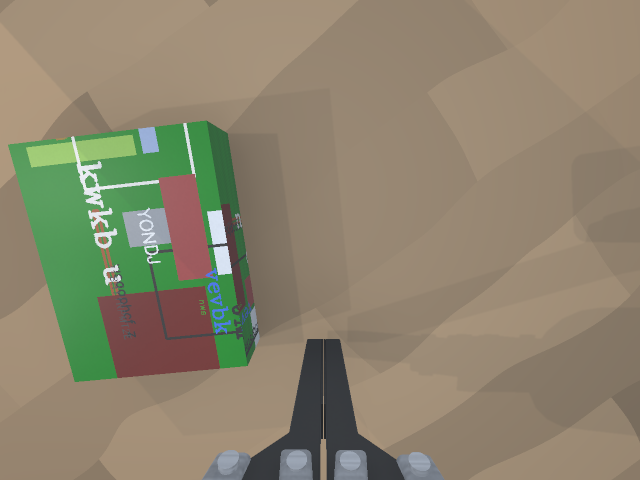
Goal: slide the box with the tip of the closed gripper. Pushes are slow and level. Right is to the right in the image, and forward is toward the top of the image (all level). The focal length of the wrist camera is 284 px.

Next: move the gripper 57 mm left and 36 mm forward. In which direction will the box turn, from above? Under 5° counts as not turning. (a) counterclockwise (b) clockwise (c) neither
b
